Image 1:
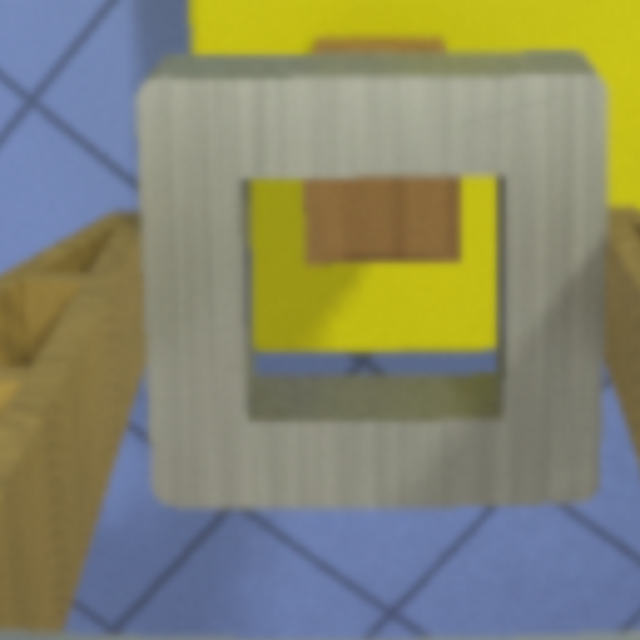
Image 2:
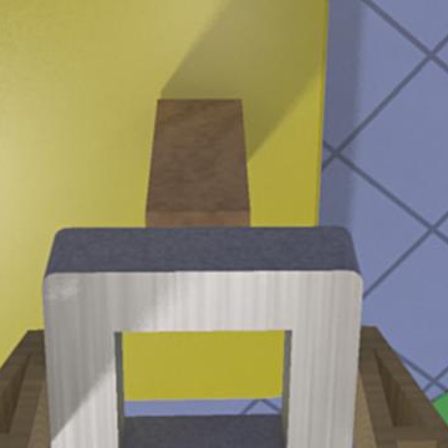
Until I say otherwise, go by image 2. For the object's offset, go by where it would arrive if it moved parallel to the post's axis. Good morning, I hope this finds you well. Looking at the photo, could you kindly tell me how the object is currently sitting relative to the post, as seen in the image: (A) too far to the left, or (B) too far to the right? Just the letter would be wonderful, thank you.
B
